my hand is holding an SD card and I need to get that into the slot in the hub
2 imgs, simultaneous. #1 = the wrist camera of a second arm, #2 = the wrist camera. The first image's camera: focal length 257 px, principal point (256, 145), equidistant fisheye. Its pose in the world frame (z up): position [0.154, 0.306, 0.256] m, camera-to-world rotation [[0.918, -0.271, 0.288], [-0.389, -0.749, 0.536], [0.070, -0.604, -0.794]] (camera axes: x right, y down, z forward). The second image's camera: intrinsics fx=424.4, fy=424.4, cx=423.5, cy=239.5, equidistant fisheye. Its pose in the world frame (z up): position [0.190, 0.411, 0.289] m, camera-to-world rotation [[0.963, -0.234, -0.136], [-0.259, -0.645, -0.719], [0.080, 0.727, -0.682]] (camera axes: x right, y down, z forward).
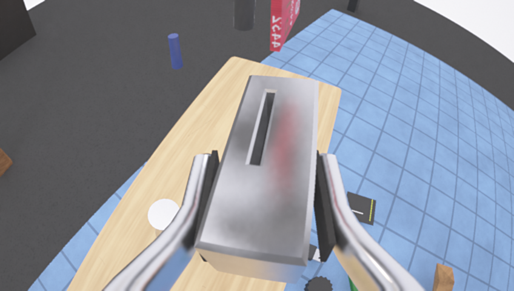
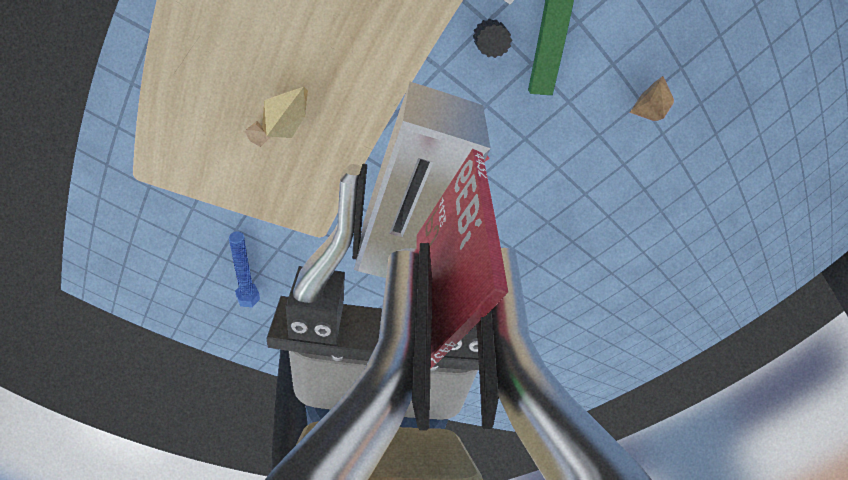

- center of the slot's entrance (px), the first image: (263, 122)
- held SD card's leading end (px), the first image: (286, 29)
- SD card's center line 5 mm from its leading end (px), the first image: (287, 10)
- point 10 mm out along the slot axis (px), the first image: (262, 89)
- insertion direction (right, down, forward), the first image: [0.05, 0.63, 0.78]
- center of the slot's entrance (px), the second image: (409, 200)
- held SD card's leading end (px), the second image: (447, 196)
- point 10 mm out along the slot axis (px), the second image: (406, 227)
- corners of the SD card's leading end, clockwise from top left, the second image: (472, 147), (482, 152), (425, 237), (416, 234)
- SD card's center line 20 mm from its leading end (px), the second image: (452, 274)
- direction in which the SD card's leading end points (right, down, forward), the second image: [0.00, -0.71, 0.71]
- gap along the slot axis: 0.0167 m
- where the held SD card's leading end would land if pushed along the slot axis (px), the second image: (446, 150)
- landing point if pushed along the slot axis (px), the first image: (285, 81)
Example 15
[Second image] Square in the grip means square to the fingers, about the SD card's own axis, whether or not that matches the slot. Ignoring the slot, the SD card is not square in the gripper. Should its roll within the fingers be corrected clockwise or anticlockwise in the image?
Anticlockwise
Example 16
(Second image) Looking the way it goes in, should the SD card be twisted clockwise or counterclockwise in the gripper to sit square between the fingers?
It should be twisted counterclockwise in the gripper.
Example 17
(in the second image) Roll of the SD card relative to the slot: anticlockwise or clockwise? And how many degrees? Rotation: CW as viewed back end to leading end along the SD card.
7° clockwise
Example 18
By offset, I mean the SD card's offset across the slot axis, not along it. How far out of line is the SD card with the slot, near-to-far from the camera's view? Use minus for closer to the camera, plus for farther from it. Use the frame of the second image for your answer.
-15.2 mm
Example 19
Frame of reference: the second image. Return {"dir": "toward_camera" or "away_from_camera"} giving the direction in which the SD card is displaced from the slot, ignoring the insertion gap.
{"dir": "toward_camera"}
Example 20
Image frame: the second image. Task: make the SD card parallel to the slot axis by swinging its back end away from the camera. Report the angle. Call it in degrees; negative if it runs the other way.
-1
